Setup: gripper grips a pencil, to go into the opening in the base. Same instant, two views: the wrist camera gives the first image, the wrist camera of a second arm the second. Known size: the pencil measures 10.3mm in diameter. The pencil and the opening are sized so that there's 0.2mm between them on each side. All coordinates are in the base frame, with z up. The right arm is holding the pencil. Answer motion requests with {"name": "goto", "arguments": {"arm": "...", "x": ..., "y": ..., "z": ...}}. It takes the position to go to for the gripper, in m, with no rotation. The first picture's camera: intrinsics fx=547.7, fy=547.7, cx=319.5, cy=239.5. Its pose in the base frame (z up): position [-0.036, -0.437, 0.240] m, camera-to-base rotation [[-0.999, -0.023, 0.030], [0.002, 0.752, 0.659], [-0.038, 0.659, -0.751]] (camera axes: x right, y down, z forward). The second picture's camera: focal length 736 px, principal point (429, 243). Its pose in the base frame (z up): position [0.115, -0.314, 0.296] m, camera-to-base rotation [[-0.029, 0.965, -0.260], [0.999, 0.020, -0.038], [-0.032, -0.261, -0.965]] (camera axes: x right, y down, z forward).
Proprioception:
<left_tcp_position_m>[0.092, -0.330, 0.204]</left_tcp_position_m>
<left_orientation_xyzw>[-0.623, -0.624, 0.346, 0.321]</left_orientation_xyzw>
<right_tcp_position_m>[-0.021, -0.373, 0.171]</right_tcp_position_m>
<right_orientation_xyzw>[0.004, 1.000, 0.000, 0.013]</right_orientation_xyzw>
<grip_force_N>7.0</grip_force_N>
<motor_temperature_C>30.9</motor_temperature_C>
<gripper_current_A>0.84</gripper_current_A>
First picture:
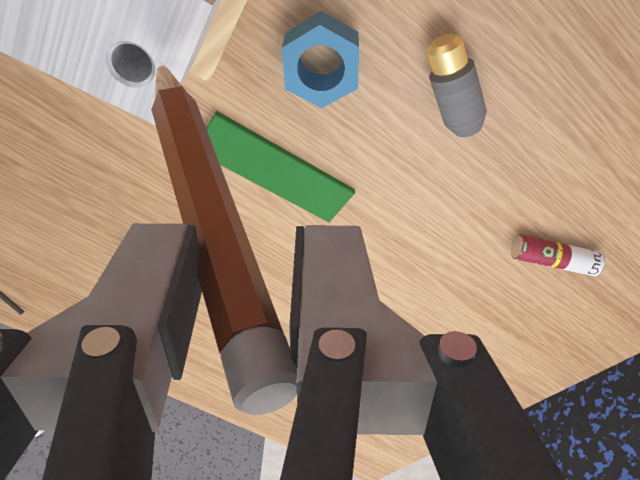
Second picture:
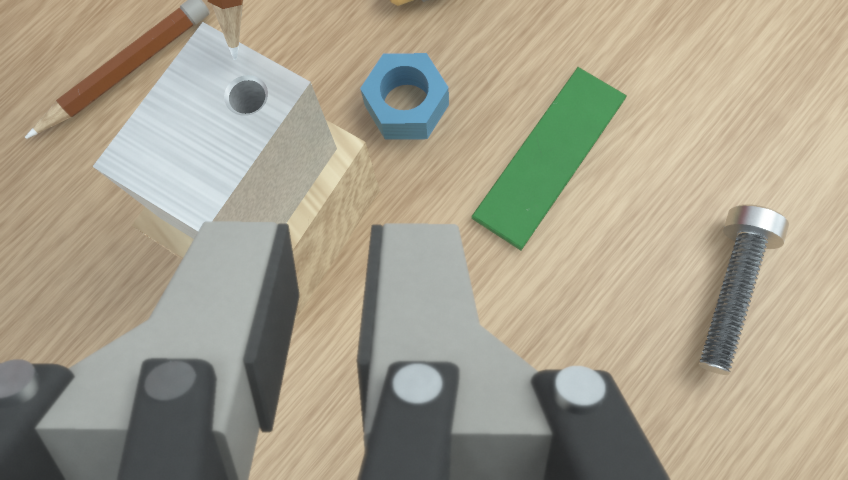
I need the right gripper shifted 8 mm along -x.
{"name": "goto", "arguments": {"arm": "right", "x": -0.029, "y": -0.373, "z": 0.171}}
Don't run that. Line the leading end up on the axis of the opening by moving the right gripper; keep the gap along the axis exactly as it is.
{"name": "goto", "arguments": {"arm": "right", "x": -0.012, "y": -0.370, "z": 0.171}}
